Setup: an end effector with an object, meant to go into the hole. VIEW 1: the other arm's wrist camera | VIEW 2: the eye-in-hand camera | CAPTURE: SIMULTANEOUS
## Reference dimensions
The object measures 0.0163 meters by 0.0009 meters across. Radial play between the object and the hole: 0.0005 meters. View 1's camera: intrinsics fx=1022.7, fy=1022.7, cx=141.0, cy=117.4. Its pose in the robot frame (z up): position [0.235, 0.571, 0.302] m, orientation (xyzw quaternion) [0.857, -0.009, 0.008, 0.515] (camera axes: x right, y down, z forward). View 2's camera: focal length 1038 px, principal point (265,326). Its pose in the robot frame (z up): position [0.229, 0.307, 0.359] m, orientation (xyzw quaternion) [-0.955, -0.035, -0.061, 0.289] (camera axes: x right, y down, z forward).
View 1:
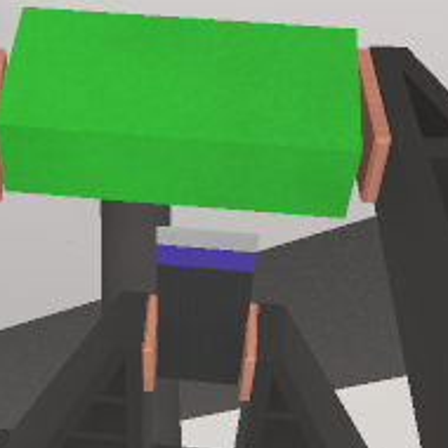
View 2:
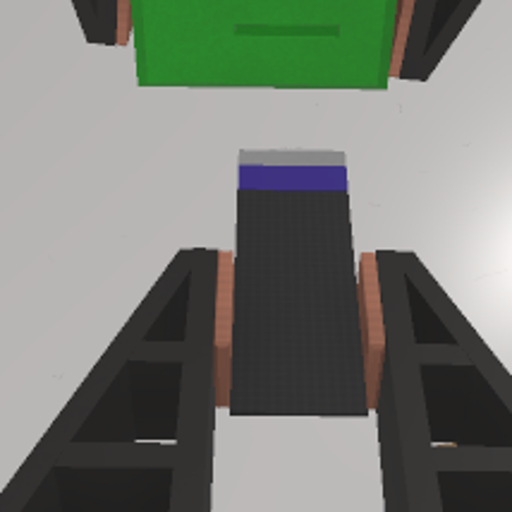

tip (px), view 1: (207,232)
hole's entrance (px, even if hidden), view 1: (206,166)
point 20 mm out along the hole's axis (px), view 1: (201,246)
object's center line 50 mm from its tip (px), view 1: (197,373)
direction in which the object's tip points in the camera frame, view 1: [-0.01, -0.64, -0.77]
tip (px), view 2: (291,152)
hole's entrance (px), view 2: (286,31)
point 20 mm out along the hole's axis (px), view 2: (288,96)
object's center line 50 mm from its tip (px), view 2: (298,395)
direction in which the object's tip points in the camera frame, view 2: [0.00, -0.70, 0.71]
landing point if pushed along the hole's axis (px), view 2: (289,65)
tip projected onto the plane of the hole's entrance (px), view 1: (214,130)

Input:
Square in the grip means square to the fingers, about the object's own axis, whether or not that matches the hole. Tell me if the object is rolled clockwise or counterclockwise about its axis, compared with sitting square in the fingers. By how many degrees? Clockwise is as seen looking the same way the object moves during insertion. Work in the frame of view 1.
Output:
0°

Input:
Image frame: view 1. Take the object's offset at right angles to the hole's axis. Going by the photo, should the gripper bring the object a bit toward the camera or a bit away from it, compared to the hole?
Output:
A bit toward the camera, 6 mm.
